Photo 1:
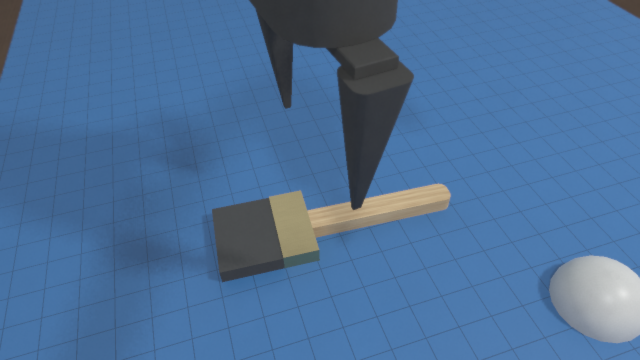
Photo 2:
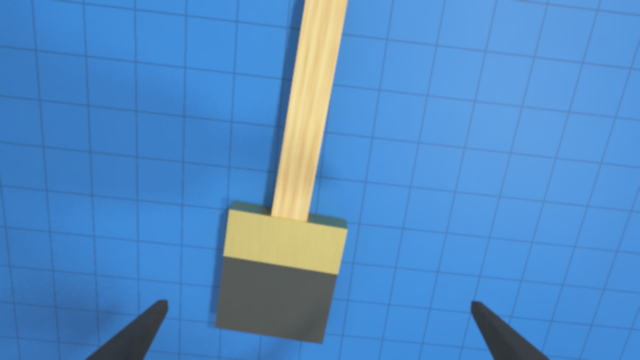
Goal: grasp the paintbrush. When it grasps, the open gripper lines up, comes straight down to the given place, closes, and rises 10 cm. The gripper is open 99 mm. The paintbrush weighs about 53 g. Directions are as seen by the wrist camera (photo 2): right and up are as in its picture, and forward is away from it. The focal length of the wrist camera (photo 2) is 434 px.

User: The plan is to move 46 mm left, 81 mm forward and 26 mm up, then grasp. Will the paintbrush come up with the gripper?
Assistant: Yes
